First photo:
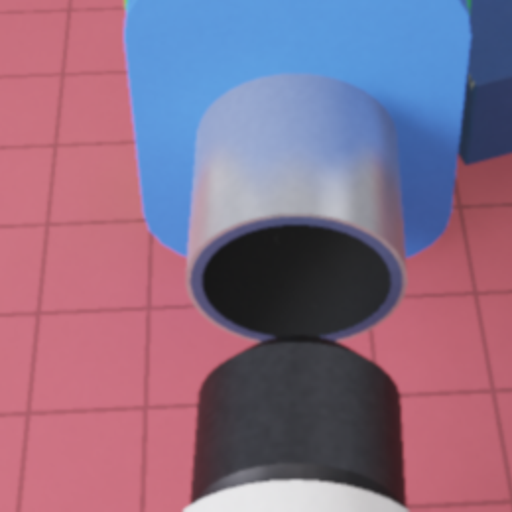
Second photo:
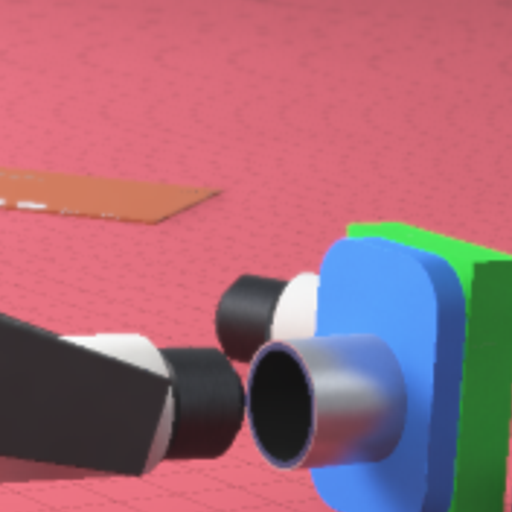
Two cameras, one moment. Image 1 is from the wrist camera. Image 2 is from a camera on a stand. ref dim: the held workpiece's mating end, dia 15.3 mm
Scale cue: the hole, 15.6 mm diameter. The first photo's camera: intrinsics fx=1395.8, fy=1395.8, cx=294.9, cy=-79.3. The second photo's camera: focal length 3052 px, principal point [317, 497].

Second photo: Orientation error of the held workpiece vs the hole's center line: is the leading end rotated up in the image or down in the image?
Down
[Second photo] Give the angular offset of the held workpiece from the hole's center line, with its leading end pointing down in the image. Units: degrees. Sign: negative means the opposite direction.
2.2
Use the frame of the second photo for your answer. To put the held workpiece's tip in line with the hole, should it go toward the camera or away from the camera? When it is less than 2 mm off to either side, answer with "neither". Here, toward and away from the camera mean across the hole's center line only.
neither
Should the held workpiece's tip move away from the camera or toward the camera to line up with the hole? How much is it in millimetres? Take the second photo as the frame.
Away, 1 mm
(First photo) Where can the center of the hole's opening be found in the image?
[296, 283]
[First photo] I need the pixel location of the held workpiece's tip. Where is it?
[299, 377]
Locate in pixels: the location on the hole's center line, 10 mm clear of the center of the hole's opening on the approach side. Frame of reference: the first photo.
[296, 393]
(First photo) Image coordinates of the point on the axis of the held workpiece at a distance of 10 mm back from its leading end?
[298, 500]
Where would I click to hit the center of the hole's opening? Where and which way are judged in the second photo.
[280, 405]
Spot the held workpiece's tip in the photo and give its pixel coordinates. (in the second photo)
[224, 402]
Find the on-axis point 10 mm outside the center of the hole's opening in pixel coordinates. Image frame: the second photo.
[219, 410]
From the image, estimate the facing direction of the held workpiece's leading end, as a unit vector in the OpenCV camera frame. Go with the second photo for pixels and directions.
[0.83, -0.05, 0.56]
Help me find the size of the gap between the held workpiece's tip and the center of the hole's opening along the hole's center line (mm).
9 mm
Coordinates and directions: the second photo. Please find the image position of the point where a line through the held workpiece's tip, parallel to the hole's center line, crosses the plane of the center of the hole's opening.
[282, 397]
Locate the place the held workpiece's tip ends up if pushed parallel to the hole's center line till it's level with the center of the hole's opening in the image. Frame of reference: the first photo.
[299, 274]
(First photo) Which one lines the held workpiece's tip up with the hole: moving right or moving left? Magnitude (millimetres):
0 mm
